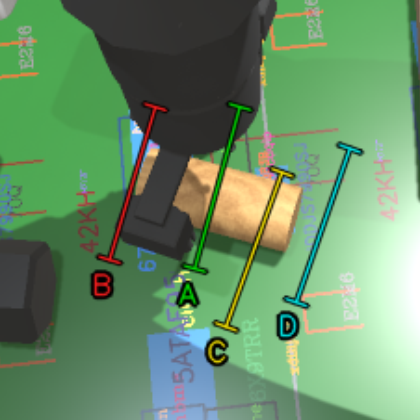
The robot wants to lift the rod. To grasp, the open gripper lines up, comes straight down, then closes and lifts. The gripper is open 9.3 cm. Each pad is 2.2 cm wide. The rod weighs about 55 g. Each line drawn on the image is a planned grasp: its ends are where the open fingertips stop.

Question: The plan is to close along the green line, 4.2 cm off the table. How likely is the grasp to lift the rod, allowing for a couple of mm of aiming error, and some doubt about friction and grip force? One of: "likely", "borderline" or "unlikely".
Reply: unlikely
